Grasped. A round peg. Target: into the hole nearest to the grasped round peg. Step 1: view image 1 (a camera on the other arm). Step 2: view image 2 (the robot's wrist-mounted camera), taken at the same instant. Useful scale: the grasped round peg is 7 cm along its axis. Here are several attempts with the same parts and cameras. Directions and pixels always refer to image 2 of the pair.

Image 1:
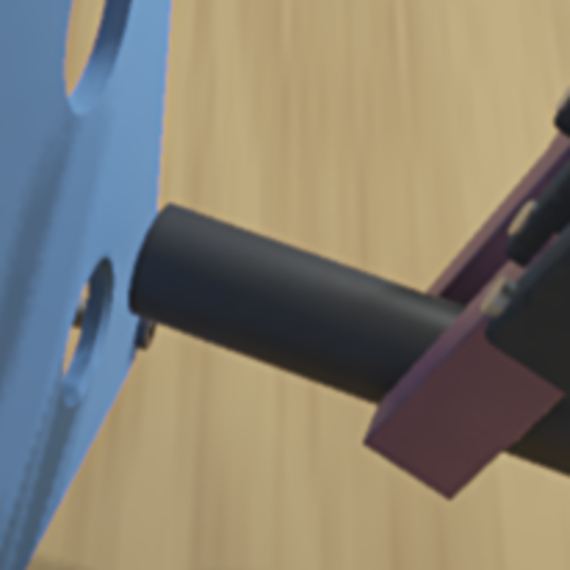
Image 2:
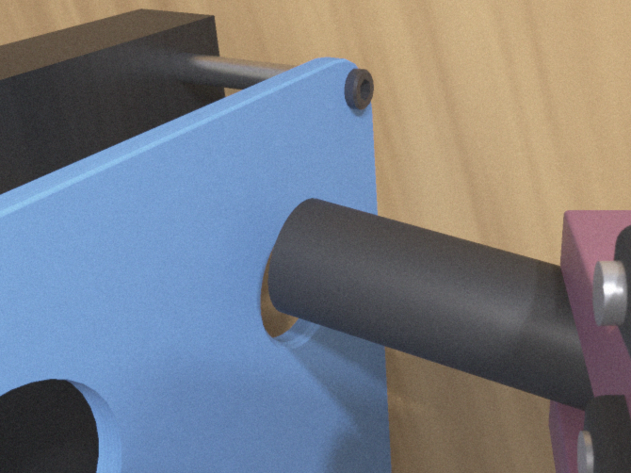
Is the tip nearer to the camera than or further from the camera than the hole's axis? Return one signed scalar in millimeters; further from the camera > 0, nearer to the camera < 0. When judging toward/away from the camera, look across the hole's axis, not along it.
-11
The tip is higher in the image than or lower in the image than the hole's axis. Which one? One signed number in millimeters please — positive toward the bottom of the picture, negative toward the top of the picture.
-4

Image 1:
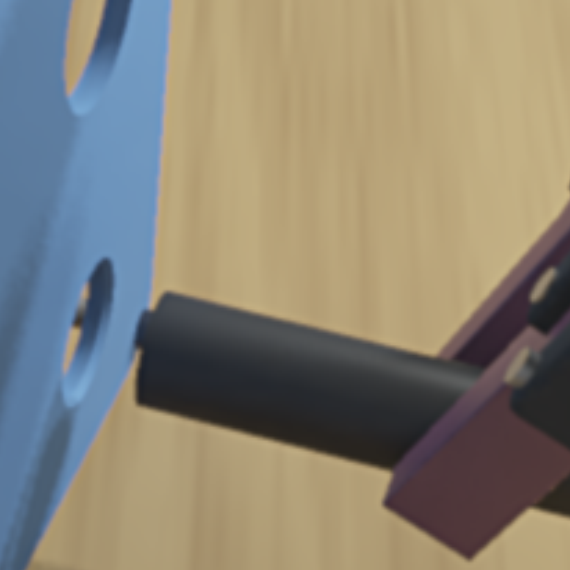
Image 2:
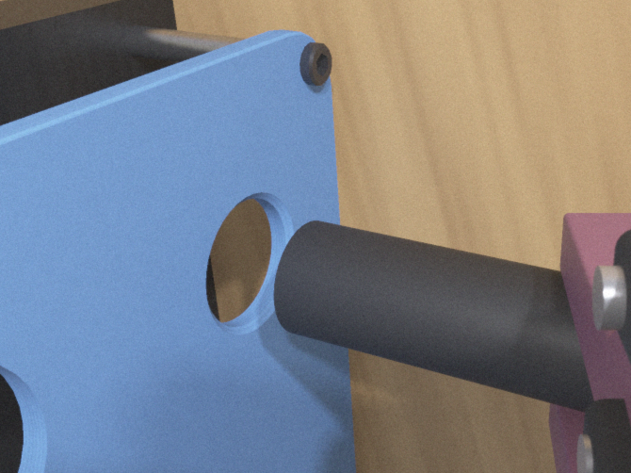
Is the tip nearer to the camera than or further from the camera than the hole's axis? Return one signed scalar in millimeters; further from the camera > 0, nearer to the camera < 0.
0
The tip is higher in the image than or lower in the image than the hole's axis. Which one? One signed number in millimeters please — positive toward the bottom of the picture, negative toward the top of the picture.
0

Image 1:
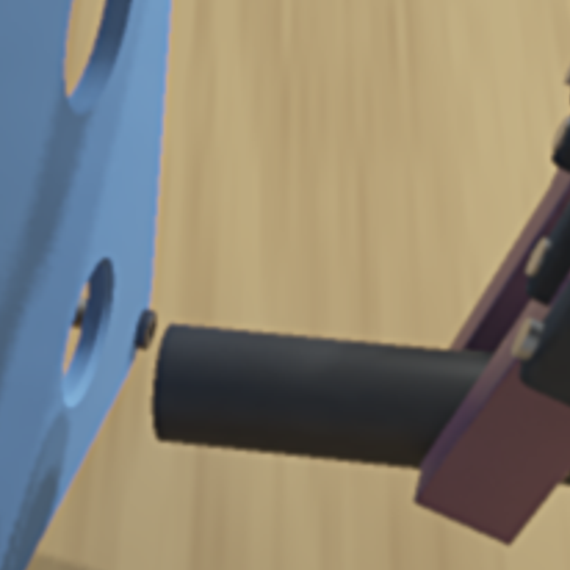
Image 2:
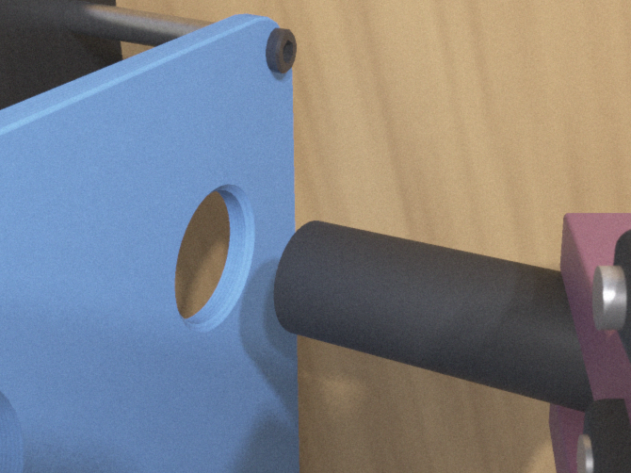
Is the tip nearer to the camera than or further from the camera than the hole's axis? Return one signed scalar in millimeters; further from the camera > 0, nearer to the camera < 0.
4

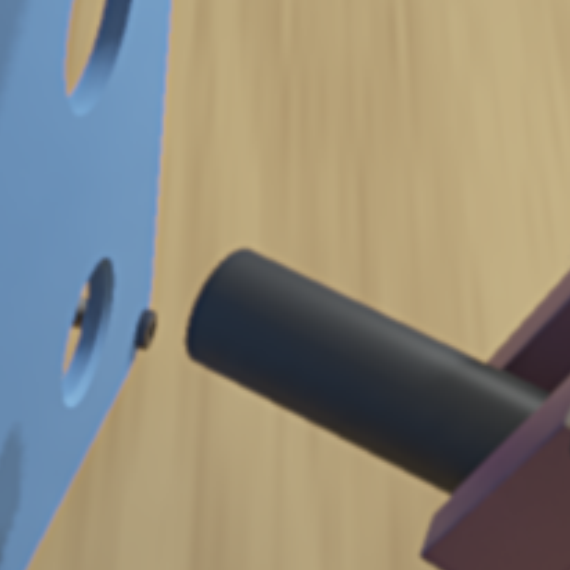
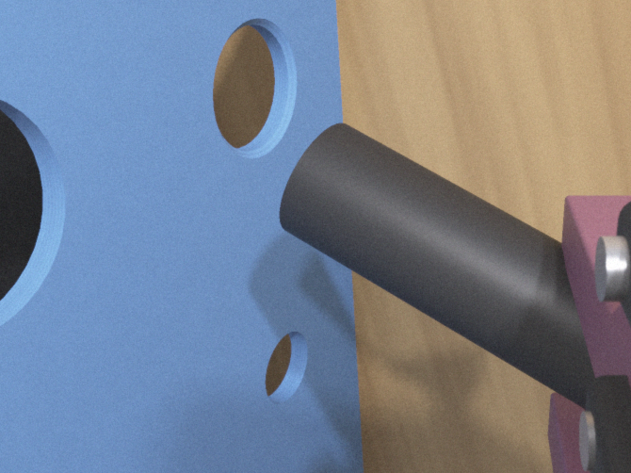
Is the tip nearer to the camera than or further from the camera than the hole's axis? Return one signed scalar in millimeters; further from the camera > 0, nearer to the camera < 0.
-12
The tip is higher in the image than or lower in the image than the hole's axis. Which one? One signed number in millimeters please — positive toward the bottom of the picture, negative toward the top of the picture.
11

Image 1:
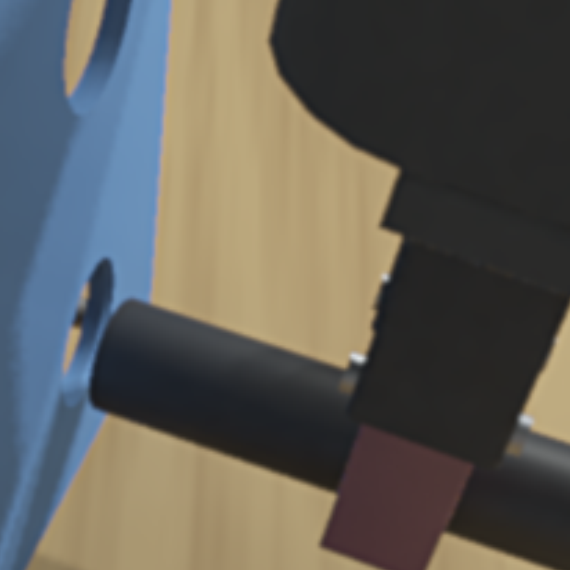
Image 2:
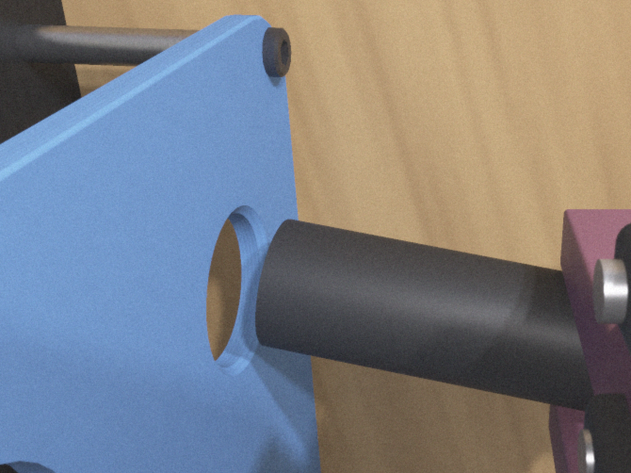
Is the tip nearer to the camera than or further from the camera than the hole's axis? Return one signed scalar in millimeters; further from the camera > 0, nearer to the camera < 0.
2
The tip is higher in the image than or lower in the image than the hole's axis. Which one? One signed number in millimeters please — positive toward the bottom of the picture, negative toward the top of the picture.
-1
